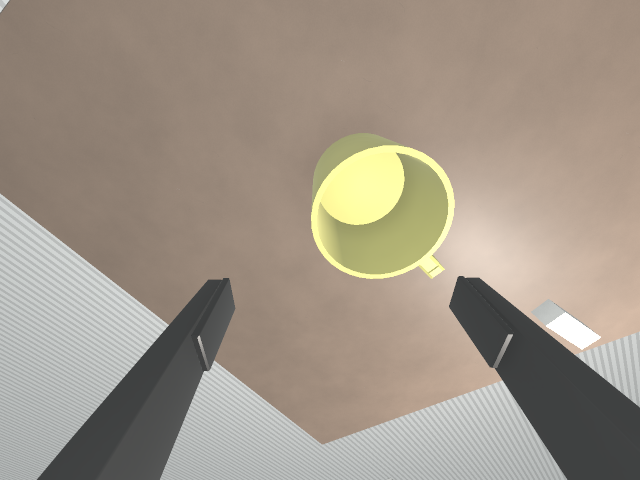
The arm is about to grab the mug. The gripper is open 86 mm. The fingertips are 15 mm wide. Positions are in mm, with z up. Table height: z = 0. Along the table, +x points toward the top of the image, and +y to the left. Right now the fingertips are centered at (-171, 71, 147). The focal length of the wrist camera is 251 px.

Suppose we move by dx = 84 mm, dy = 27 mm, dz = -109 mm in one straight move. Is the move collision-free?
No.

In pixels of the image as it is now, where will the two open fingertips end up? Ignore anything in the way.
(219, 73) and (357, 73)

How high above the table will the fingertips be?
38 mm

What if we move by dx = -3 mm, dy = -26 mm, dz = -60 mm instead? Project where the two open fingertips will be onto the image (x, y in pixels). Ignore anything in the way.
(305, 233) and (446, 232)

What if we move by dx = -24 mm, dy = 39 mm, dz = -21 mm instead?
(173, 305) and (344, 303)

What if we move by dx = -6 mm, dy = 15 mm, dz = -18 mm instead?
(212, 279) and (398, 277)

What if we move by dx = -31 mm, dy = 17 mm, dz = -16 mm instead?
(219, 322) and (389, 320)
